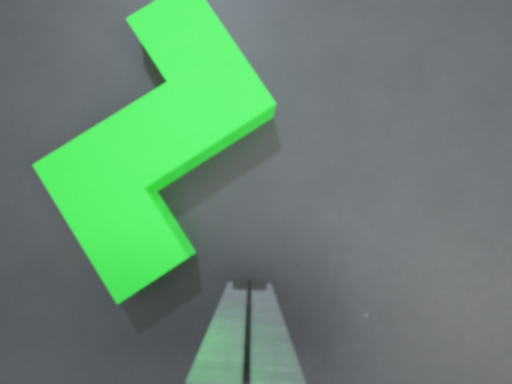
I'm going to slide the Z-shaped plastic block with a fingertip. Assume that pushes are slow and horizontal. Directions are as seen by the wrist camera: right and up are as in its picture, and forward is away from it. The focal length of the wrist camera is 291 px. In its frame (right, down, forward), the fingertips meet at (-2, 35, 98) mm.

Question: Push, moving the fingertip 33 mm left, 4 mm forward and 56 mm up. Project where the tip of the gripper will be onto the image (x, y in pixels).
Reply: (157, 132)

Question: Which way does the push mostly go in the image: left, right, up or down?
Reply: up

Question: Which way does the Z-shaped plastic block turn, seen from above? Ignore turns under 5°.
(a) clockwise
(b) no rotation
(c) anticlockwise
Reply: b
